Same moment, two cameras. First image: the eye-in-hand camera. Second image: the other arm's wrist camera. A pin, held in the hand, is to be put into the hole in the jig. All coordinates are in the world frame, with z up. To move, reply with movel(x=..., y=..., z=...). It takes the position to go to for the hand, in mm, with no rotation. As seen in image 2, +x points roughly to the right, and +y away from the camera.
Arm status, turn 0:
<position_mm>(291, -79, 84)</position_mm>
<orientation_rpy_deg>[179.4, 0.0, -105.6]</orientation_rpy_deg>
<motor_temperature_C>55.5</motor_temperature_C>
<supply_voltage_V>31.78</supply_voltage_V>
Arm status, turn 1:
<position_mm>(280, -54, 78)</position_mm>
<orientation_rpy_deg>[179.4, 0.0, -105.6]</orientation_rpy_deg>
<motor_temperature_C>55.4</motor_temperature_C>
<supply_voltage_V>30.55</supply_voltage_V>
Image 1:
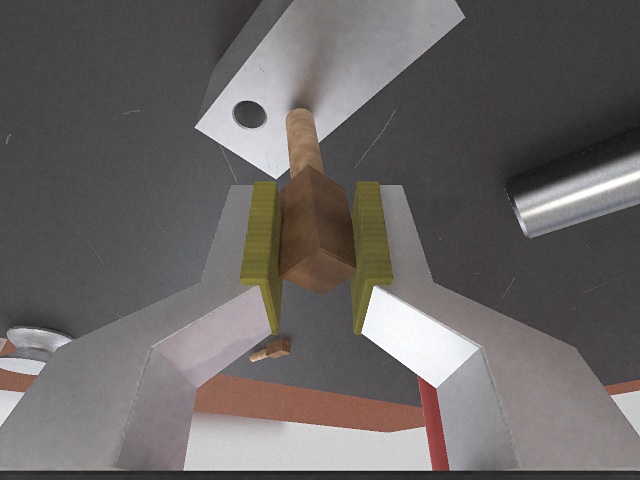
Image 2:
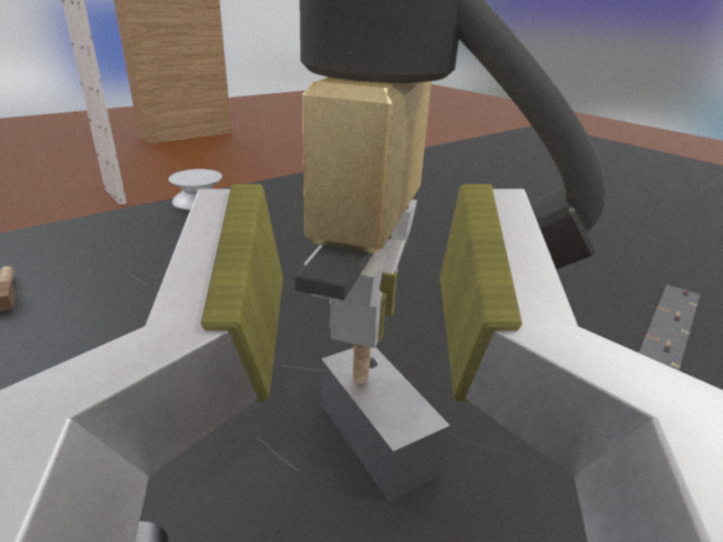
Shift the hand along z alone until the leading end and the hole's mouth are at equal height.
movel(x=280, y=-54, z=77)
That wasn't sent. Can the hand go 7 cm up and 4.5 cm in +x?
movel(x=325, y=-54, z=148)
